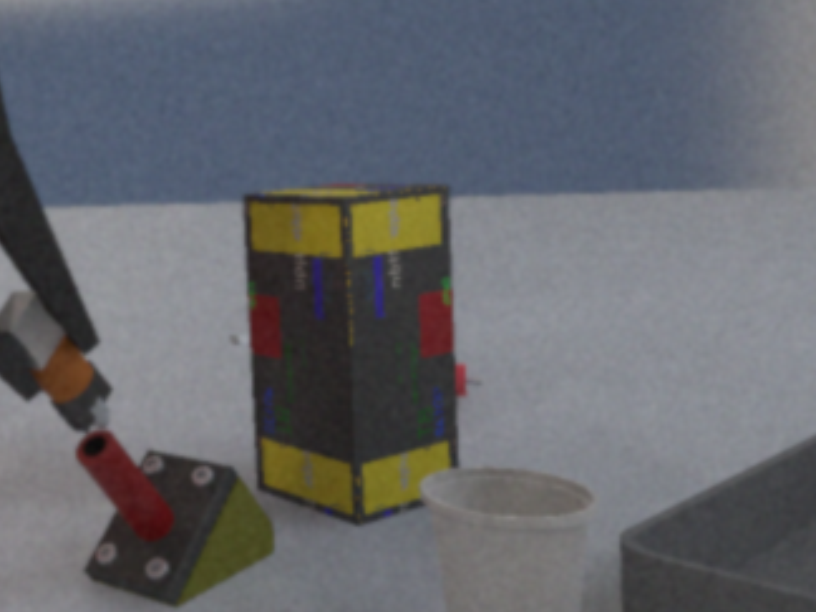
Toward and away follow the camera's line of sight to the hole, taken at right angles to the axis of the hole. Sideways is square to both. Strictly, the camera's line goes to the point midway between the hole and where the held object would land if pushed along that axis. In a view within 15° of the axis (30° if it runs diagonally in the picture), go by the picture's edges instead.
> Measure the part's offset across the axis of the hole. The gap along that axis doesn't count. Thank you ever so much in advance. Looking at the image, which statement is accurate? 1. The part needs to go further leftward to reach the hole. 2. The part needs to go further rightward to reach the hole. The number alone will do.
1

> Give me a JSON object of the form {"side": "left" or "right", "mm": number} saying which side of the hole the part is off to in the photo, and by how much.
{"side": "right", "mm": 5.2}

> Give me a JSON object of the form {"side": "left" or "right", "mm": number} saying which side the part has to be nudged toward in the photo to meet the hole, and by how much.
{"side": "left", "mm": 5.2}

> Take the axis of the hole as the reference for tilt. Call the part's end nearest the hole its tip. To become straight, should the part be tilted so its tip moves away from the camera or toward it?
It should be tilted so its tip moves away from the camera.

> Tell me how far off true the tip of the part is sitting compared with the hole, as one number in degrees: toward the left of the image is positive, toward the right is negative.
-2°

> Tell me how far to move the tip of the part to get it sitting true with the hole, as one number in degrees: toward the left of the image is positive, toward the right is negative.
2°
